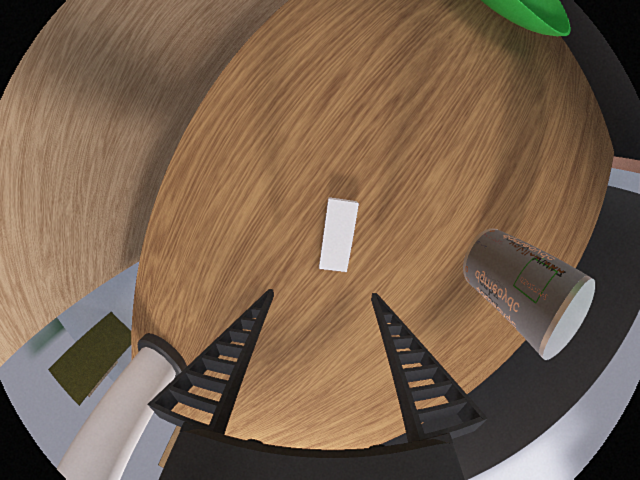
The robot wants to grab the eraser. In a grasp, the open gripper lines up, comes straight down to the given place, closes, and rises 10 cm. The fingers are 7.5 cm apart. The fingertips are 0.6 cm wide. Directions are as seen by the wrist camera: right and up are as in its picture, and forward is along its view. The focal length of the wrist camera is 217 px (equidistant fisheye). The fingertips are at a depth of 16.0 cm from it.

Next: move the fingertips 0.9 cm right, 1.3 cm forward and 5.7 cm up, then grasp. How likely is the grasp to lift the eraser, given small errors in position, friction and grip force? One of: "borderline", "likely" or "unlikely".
likely

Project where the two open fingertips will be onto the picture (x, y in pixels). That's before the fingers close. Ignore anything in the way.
[286, 220] and [379, 223]

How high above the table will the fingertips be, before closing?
0.4 cm
